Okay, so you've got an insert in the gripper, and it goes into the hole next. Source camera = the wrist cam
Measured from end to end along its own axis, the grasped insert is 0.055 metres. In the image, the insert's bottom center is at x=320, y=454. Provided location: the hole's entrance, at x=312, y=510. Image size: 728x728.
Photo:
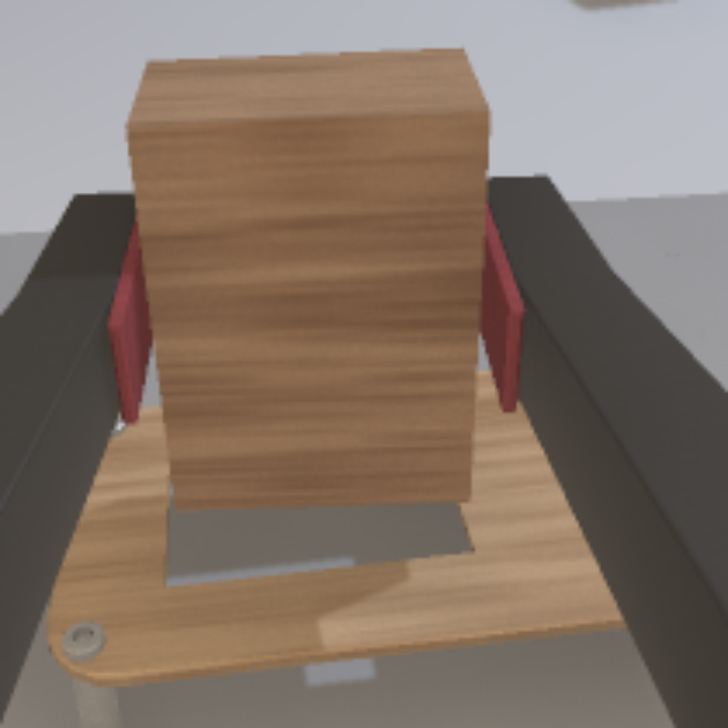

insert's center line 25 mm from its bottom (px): x=314, y=305
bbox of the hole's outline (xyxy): [164, 444, 475, 587]
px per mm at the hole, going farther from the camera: 4.7
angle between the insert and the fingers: 90°
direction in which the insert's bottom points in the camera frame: [0.05, 0.87, 0.49]
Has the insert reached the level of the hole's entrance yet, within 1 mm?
no
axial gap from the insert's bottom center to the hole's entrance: 11 mm
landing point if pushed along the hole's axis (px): x=324, y=514
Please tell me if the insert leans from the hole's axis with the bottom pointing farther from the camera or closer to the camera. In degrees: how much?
3° farther
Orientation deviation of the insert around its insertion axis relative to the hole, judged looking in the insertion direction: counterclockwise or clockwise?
clockwise
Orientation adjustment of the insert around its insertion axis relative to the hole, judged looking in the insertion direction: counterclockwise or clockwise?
counterclockwise
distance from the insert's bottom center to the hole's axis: 2 mm
